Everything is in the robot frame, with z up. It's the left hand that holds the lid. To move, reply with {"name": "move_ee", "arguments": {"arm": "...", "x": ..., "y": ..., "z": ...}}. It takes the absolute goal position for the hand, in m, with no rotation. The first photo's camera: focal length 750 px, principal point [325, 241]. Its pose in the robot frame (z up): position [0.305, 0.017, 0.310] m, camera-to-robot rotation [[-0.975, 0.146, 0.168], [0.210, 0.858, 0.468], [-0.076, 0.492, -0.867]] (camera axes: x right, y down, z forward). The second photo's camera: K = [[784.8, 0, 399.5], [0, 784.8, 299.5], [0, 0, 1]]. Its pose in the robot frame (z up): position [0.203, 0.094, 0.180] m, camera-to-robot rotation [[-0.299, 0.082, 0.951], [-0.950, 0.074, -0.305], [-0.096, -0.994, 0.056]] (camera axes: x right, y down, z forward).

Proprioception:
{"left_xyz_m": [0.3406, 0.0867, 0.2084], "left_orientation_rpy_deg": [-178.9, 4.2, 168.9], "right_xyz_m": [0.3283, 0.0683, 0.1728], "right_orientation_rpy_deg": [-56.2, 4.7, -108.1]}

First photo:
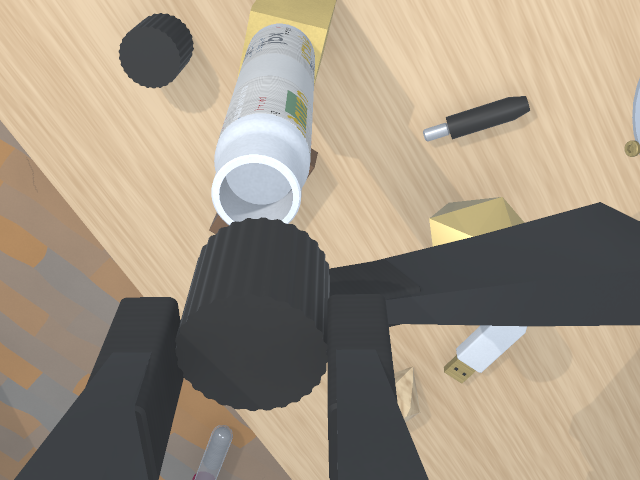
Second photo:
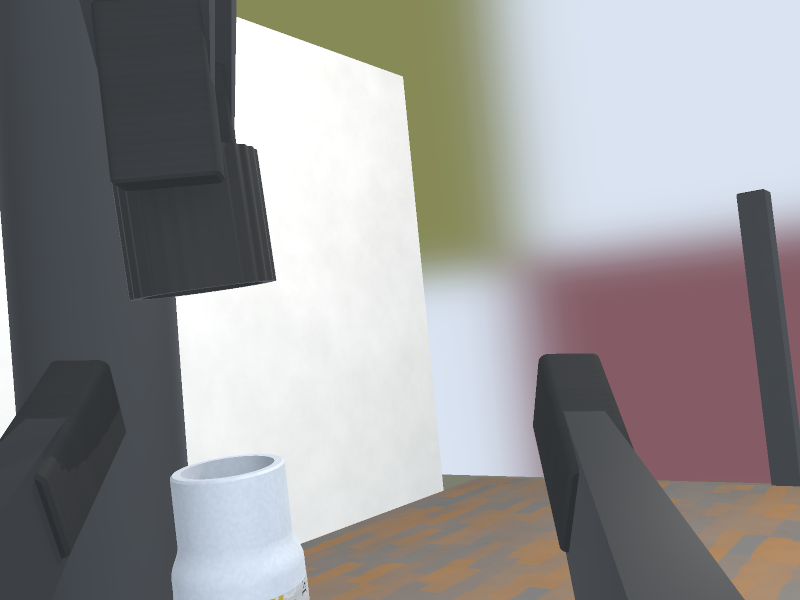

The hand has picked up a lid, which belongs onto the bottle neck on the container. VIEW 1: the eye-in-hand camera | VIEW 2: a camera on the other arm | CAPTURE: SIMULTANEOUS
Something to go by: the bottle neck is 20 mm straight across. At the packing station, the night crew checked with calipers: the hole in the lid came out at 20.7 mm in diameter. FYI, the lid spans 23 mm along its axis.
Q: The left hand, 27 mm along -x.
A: {"name": "move_ee", "arguments": {"arm": "left", "x": 0.3136, "y": 0.0867, "z": 0.2084}}
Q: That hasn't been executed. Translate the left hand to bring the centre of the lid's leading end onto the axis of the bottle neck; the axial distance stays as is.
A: {"name": "move_ee", "arguments": {"arm": "left", "x": 0.3444, "y": 0.0858, "z": 0.2087}}
